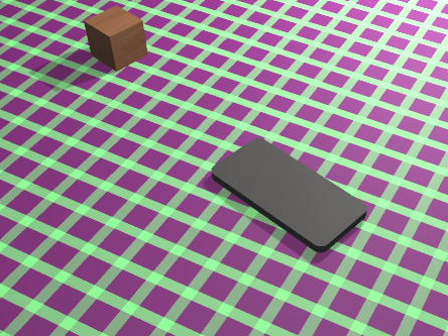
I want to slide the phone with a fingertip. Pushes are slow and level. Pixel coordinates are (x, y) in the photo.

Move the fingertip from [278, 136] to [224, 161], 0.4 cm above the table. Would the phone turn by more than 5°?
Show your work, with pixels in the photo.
In the photo, it goes mostly left.
The center of mass is at [287, 191].
The push's line passes above the center of mass.
Pushing left, above the center of mass, turns it counterclockwise.
Answer: Yes
